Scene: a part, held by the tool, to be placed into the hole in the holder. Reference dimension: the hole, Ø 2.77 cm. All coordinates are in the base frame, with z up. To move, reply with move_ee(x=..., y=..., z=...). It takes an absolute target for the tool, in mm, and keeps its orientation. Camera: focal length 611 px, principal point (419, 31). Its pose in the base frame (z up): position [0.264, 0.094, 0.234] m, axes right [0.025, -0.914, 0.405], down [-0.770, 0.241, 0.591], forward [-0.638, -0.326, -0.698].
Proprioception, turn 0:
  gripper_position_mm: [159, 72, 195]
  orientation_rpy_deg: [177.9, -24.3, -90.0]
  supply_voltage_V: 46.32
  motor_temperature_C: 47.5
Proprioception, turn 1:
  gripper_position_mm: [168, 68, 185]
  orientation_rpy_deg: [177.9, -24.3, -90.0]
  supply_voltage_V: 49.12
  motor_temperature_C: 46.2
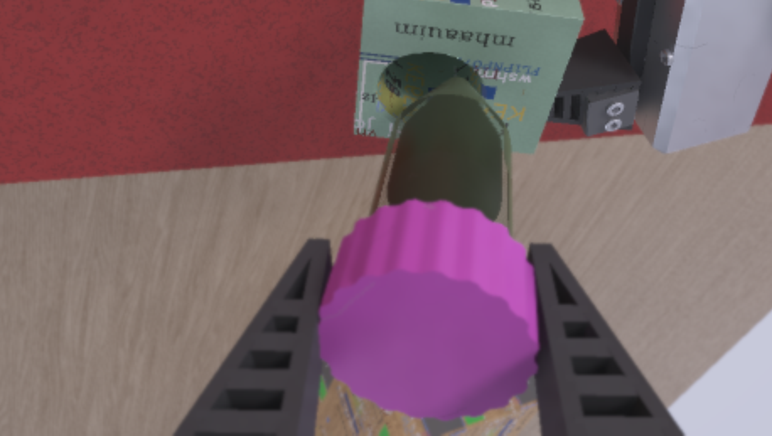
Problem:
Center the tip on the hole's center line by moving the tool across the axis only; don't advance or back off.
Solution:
move_ee(x=164, y=74, z=182)

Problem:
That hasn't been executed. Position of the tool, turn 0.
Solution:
[159, 72, 195]

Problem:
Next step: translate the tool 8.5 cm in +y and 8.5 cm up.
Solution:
move_ee(x=168, y=153, z=270)
